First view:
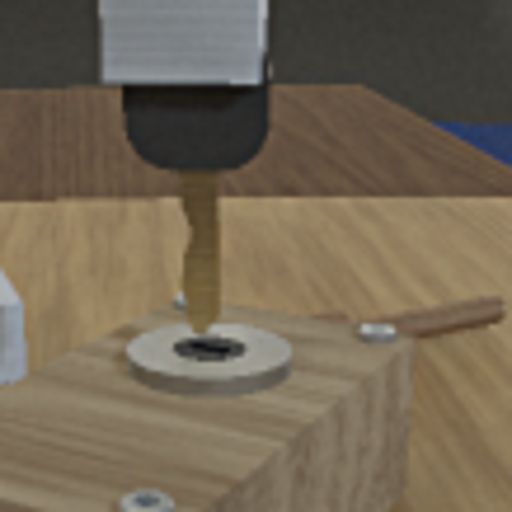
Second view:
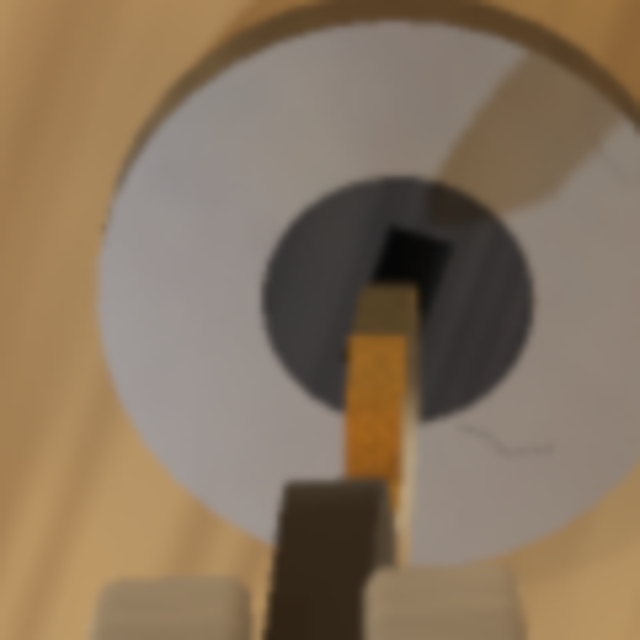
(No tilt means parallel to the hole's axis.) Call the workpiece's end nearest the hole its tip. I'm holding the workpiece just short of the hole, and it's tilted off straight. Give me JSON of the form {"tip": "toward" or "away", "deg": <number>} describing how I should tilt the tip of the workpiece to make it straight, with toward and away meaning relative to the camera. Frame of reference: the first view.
{"tip": "toward", "deg": 2}
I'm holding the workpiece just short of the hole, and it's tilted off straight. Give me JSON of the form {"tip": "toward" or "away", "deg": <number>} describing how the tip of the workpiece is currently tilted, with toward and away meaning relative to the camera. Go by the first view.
{"tip": "away", "deg": 2}
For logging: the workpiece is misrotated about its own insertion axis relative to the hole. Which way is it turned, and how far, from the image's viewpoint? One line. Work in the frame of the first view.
counterclockwise 22 degrees
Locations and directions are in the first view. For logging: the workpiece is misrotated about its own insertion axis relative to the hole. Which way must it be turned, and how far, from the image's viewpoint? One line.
clockwise 22 degrees
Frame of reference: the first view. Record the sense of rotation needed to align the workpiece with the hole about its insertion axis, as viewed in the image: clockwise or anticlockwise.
clockwise
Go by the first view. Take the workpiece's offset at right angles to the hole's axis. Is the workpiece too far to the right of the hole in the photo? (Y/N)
N
